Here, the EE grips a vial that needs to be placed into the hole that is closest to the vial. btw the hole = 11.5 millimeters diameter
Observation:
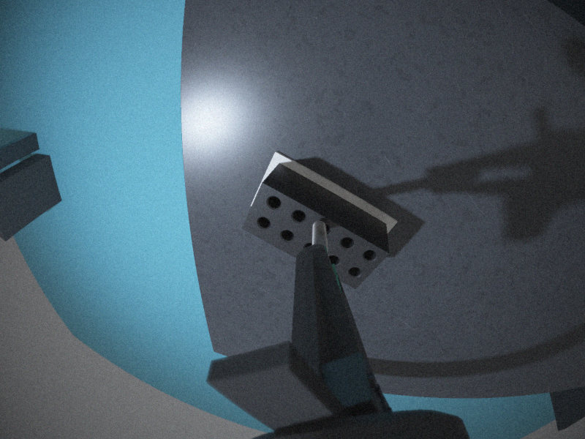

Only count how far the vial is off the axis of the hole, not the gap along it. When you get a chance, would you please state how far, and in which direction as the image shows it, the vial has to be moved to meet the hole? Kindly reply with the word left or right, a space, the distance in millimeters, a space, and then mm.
right 4.4 mm
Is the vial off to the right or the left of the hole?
It's off to the left.
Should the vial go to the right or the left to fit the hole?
It should go to the right.
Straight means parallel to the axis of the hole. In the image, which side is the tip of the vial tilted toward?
Left
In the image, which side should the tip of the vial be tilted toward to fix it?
Right
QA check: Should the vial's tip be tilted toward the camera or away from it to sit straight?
The tip should be tilted 13° toward the camera.
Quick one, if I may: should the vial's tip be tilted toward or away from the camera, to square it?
Toward
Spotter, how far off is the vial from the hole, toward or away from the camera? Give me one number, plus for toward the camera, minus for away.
+5.9 mm
